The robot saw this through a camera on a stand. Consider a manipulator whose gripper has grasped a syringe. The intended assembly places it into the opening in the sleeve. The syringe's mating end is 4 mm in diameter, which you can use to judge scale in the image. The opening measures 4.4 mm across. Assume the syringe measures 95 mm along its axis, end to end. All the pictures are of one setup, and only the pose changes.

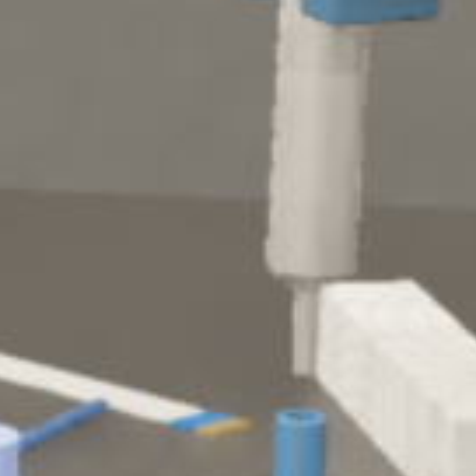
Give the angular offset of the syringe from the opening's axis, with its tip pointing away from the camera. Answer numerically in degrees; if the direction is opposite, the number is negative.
-4
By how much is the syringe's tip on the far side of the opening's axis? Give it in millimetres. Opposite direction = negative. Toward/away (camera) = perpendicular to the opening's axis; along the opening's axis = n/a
+1.5
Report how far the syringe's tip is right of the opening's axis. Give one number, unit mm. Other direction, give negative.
+0.2
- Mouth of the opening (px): (301, 415)
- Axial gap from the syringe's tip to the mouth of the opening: 5.7 mm

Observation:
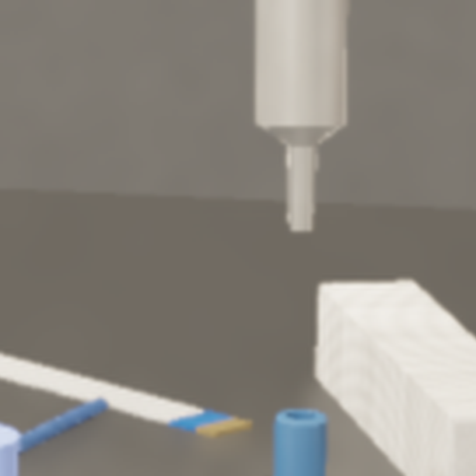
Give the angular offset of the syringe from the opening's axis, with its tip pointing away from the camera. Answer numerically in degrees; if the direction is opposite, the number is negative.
-6
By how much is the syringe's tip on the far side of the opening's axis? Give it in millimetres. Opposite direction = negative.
-0.5
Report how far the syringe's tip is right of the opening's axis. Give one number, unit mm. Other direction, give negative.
-0.9
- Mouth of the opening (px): (301, 415)
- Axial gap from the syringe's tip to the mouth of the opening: 26.3 mm

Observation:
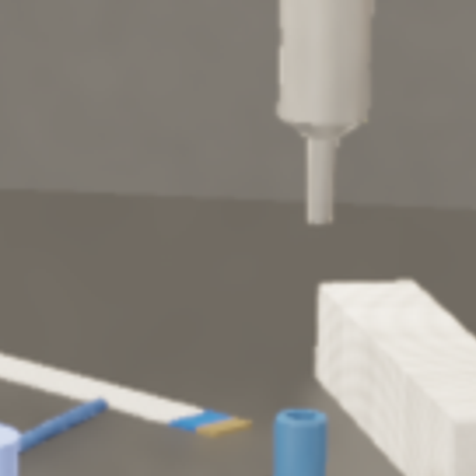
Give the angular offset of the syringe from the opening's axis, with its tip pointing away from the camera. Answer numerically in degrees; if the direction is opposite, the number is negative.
0
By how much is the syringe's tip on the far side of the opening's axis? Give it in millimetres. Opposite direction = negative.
+0.7
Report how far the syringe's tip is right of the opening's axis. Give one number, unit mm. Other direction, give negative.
+1.5
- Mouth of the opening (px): (301, 415)
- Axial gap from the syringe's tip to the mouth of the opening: 27.3 mm

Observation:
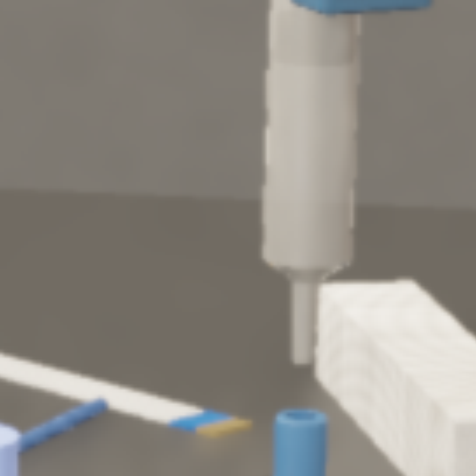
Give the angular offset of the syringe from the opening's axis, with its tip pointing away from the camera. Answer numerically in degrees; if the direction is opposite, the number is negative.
0
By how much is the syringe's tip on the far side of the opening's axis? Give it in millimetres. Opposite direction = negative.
0.0
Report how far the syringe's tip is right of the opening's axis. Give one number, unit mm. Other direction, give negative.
0.0
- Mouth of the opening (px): (301, 415)
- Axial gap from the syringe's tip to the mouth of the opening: 7.8 mm
